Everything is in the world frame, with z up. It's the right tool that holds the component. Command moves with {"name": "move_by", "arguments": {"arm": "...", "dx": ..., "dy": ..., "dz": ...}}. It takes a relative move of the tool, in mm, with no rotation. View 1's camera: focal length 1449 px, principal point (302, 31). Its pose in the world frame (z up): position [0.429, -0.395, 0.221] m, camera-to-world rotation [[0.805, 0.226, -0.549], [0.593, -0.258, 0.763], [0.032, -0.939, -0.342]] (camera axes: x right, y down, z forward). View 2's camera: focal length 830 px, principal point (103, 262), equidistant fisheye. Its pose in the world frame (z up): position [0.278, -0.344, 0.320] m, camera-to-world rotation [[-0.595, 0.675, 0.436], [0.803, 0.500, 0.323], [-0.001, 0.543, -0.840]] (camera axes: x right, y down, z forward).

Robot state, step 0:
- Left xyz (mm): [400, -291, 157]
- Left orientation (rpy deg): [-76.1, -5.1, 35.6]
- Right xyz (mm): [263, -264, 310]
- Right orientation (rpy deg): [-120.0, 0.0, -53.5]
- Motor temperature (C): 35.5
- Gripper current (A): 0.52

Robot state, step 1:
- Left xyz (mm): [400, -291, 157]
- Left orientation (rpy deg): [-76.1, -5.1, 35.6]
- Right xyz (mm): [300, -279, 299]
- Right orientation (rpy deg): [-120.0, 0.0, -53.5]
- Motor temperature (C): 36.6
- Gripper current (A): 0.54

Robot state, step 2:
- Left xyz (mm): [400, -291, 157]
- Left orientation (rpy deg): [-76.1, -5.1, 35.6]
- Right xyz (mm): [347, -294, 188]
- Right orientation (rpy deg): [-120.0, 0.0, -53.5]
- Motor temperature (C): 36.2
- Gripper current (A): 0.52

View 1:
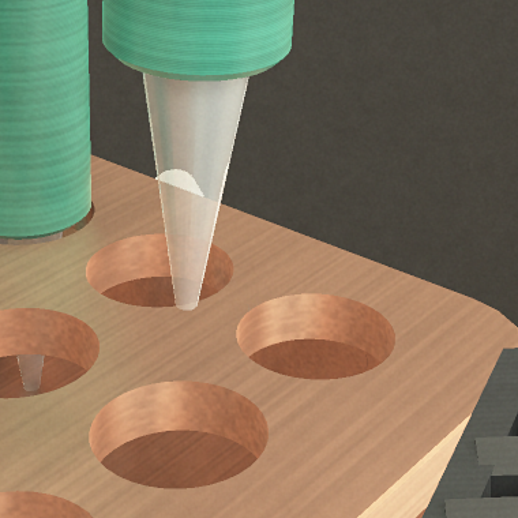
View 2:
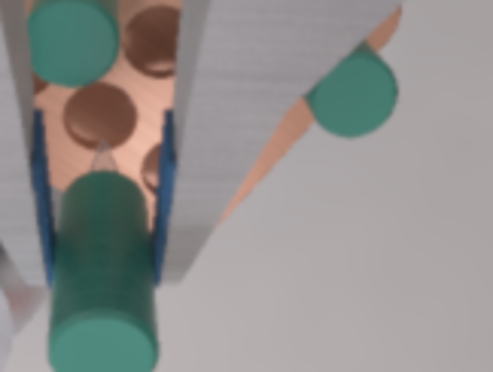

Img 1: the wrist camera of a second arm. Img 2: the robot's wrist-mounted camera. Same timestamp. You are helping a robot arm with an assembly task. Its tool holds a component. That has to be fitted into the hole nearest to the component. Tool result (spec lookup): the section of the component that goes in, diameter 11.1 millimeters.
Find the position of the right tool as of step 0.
[263, -264, 310]
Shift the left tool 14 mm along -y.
{"name": "move_by", "arguments": {"arm": "left", "dx": 0, "dy": -14, "dz": 0}}
